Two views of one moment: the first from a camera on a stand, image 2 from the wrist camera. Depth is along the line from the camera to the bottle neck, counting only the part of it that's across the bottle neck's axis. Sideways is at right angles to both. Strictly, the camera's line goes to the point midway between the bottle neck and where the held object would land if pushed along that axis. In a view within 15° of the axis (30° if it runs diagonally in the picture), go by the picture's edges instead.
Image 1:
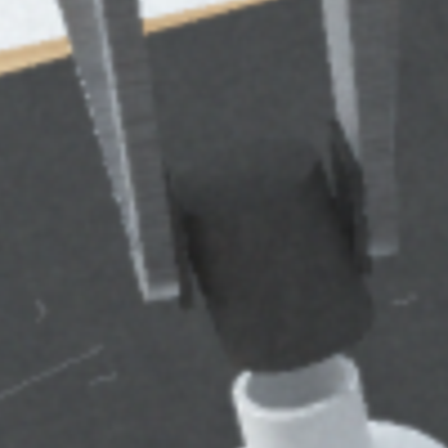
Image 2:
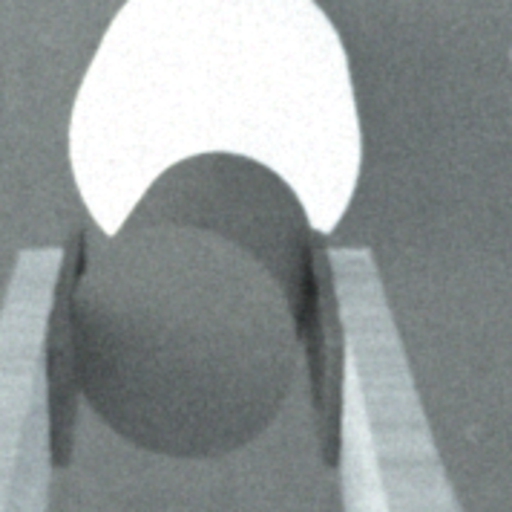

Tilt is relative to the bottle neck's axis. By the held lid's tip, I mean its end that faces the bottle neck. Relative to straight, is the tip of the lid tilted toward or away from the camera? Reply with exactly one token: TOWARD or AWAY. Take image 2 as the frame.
AWAY
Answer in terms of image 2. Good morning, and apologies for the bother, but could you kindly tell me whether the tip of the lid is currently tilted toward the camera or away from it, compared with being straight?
Away
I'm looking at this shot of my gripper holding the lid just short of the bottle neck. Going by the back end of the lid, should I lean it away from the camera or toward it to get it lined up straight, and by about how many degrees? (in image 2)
Away from the camera, 7°
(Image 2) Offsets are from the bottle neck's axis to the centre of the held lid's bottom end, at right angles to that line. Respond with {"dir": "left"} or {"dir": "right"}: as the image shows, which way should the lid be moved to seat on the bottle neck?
{"dir": "left"}
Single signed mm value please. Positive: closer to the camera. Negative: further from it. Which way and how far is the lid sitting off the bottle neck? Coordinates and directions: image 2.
1.1
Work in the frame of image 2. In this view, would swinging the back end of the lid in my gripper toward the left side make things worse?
Yes
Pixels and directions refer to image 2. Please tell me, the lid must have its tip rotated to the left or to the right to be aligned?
To the left.
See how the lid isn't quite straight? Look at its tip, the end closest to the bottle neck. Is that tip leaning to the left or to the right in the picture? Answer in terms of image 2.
Right
